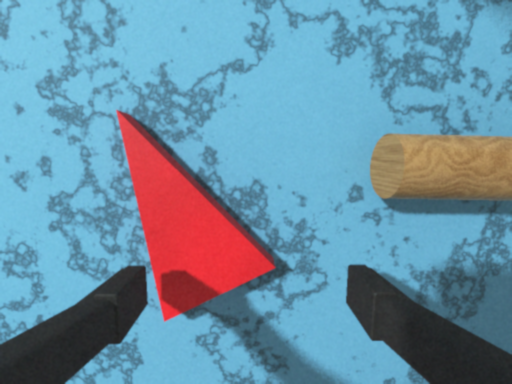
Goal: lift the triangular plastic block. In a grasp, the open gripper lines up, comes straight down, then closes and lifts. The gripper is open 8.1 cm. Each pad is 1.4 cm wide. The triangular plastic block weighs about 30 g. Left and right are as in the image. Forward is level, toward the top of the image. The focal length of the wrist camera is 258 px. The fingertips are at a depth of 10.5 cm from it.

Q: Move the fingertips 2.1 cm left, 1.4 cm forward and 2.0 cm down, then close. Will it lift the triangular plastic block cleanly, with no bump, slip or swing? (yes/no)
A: yes

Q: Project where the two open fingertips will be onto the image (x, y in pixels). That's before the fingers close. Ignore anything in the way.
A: (117, 236) and (289, 236)

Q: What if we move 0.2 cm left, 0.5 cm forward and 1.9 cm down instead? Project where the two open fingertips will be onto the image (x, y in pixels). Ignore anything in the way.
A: (157, 256) and (327, 255)

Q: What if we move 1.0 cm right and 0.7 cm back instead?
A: (172, 300) and (369, 299)
